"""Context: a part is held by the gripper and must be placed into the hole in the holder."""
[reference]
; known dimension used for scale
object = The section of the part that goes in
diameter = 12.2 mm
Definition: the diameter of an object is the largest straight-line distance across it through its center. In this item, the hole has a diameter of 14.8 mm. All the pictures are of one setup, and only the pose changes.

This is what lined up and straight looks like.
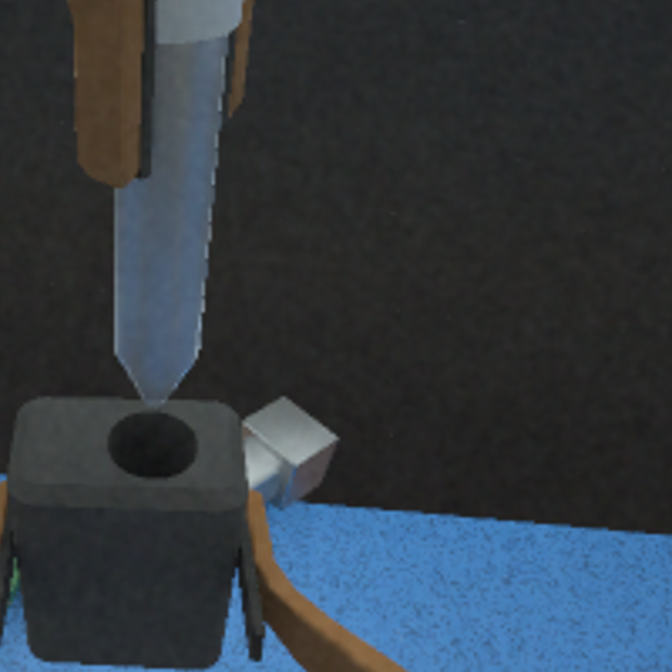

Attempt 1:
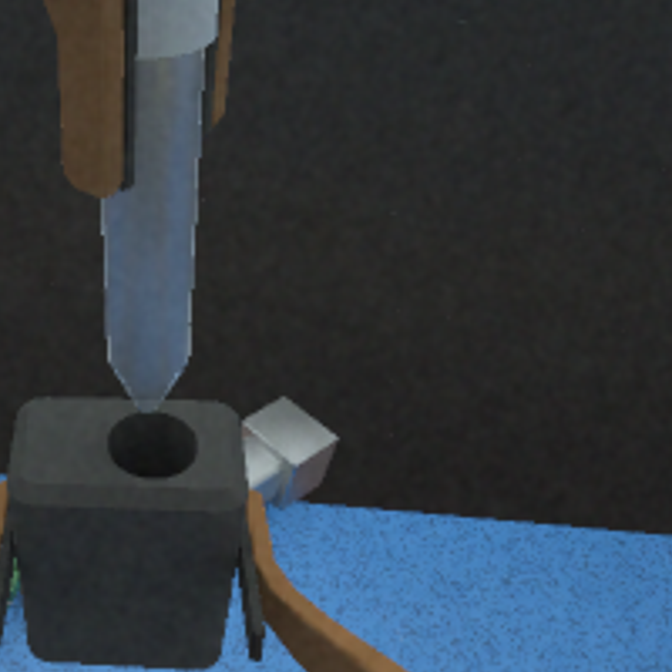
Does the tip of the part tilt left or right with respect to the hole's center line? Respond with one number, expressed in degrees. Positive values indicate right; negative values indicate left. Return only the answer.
1
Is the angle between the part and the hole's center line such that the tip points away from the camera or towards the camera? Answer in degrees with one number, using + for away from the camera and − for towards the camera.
-1
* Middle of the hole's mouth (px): [152, 443]
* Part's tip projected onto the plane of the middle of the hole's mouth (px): [146, 438]

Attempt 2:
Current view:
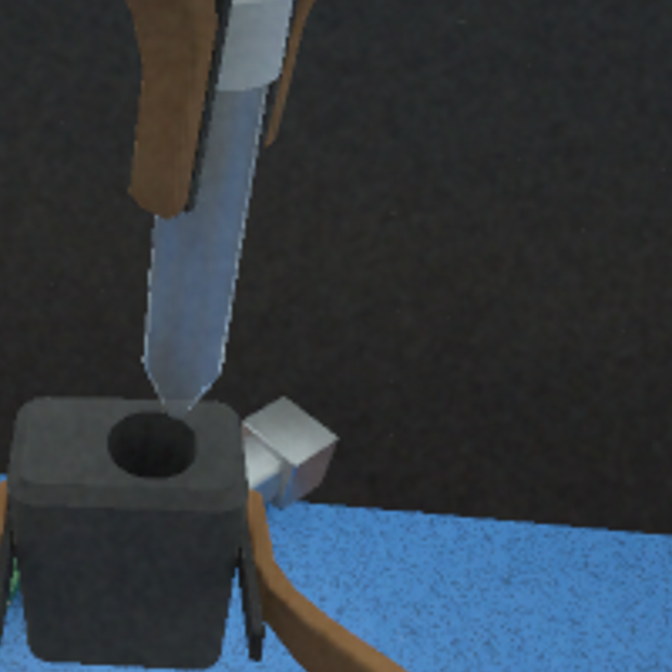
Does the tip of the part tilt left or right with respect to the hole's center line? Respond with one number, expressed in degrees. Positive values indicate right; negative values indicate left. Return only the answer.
-2
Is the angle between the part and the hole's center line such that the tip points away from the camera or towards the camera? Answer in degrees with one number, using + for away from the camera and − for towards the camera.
-1
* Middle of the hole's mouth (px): [152, 443]
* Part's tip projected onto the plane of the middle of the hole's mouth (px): [175, 421]

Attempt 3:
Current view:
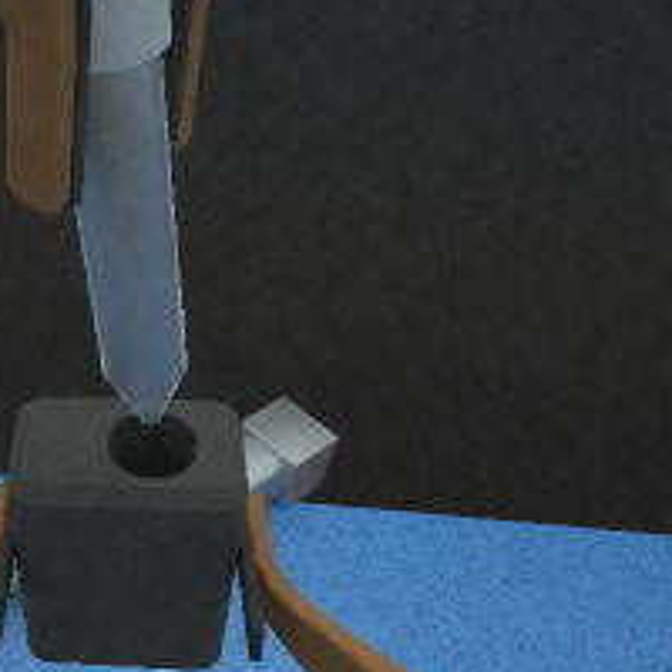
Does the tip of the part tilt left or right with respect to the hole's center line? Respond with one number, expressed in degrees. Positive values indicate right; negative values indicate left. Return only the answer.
7
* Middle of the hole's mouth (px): [152, 443]
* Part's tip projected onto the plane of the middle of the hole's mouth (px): [149, 452]
